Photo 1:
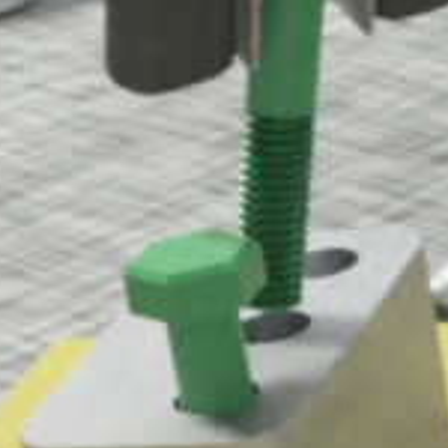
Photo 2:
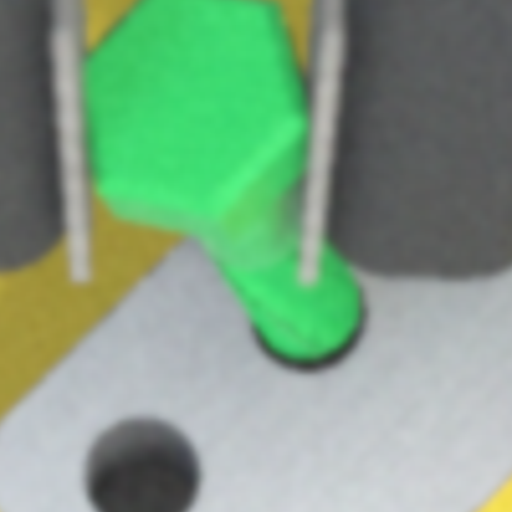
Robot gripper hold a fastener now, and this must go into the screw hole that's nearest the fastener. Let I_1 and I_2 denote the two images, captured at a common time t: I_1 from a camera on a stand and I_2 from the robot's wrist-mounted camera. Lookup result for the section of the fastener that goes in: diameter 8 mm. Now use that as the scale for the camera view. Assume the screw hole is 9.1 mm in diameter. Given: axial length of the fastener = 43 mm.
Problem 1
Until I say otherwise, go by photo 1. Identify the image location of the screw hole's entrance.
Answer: [270, 327]

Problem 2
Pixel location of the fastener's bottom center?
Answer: [266, 300]

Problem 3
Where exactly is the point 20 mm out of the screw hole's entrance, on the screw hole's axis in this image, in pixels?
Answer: [240, 156]

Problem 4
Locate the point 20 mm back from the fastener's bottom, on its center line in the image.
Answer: [279, 125]

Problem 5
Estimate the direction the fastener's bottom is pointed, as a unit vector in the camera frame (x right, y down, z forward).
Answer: [-0.11, 0.97, 0.22]

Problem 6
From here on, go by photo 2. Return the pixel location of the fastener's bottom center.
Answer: [308, 306]

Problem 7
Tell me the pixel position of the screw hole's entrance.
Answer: [308, 313]

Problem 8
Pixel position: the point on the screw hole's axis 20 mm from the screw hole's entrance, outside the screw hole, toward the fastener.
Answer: [325, 249]

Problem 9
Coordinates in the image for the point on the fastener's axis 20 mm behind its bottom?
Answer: [259, 220]

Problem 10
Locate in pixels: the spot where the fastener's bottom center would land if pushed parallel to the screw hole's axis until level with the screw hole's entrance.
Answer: [306, 314]

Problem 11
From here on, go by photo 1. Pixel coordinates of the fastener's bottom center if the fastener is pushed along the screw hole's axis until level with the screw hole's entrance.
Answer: [271, 326]

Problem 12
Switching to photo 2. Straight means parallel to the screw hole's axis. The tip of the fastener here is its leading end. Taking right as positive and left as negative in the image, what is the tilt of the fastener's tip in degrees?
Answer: 13°

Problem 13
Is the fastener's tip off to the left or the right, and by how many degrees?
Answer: The right, 13°

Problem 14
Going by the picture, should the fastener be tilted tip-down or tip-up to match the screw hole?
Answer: tip-up

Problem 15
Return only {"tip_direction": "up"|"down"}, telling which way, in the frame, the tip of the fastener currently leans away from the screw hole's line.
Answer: {"tip_direction": "down"}

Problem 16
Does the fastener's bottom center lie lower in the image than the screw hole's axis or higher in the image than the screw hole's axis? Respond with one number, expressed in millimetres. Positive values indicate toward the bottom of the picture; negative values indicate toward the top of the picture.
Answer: 0
